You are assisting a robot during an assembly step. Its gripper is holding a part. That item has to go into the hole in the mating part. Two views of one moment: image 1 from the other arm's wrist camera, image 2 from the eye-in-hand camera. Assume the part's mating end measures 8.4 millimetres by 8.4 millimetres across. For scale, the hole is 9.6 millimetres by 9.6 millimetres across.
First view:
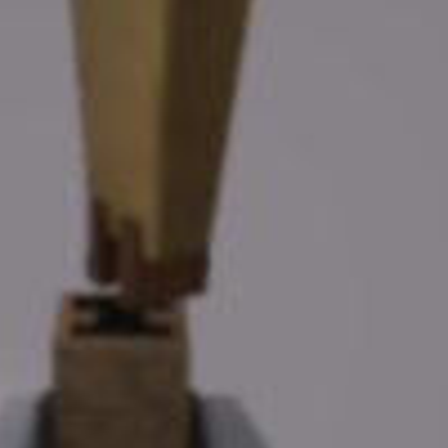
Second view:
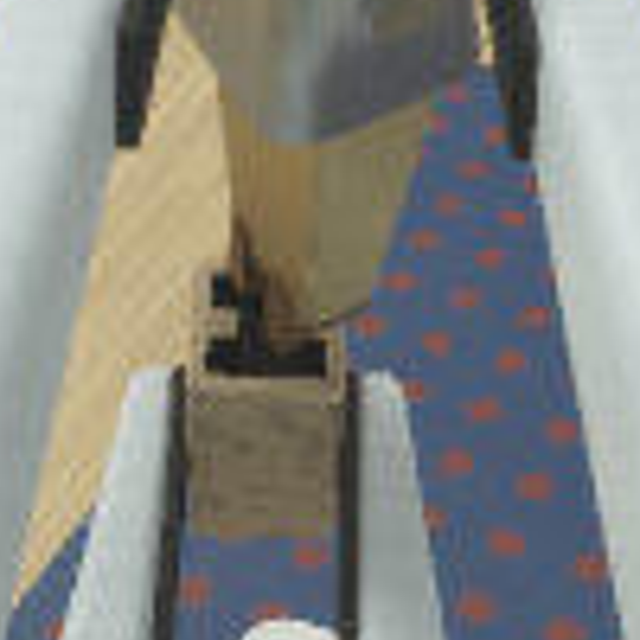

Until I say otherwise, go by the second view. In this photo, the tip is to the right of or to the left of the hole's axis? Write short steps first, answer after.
Tip at x=298, y=293, hole at x=267, y=323
Gap along the axis ≈ 2.4 mm
Pushed straight in, it lands at x=297, y=310
Its miss has a component of 29.8 px to the right
Scale that way ≈ 12.24 px/mm
Offset = 29.8 / 12.24 = 2.4 mm
So: right
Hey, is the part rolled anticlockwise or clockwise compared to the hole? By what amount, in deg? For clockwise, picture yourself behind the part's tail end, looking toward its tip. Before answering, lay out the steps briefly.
Across its tip, its midline runs from x=255, y=314 to x=340, y=273
Matched to the hole, that would run from x=249, y=291 to x=347, y=295
So it's rolled about 31° anticlockwise
So: 31° anticlockwise
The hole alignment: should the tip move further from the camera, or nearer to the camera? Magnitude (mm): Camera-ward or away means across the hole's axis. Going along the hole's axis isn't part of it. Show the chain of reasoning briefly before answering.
The second view: tip at x=298, y=293, hole at x=267, y=323
The first view: tip at x=146, y=287, hole at x=120, y=316
Let g be the gap along the axis, d the offset away from the second view's camera, and s the offset to the right in the second view
s ≈ 2.4 mm
In the second view it looks 2.4 mm out along the axis: 0.53 g + 0.85 d - 0.01 s = 2.4
In the first view it looks 2.7 mm out along the axis: 0.91 g + 0.41 d = 2.7
Solving: g = 2.3 mm, d = 1.4 mm
So: 1.4 mm nearer
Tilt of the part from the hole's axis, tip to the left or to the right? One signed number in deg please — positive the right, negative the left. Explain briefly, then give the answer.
Tip at x=298, y=293
30 mm back along its center line: x=317, y=54
If it were straight, that would be at x=307, y=54
The difference has a component of 9.9 px to the right
At about 14.14 px/mm, that's 9.9 / 14.14 = 0.7 mm
Its tail end leans asin(0.7 / 30) = 1° that way, so its tip points to the left
So: -1
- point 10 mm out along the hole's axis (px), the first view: x=121, y=216
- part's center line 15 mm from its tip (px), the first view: x=151, y=134
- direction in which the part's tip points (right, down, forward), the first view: [-0.03, 0.91, 0.41]
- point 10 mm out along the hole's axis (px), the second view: x=268, y=252
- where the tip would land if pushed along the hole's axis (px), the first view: x=146, y=310
